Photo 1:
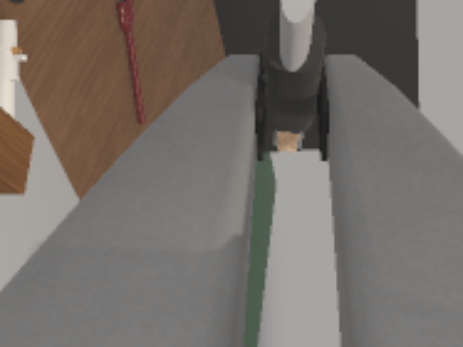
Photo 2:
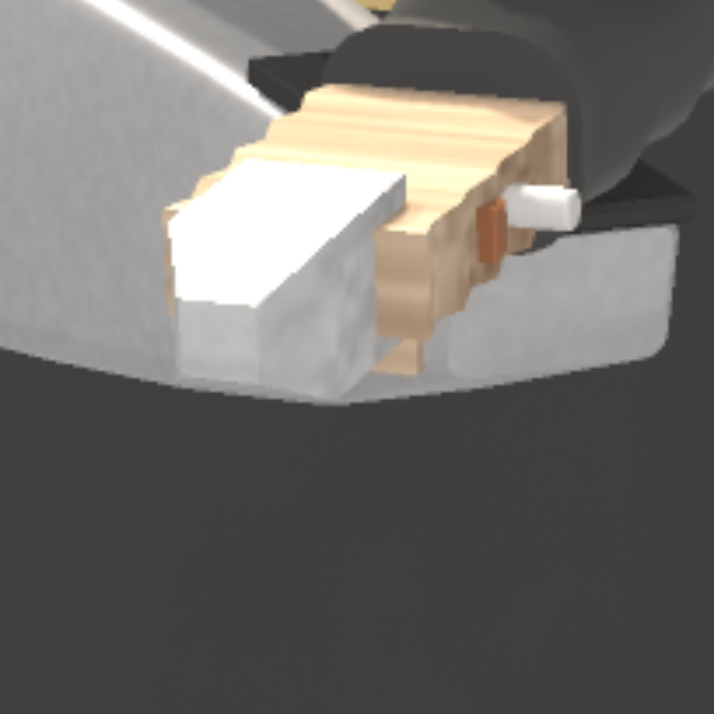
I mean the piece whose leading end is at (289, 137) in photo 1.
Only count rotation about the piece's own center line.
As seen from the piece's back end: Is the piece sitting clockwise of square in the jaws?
Yes
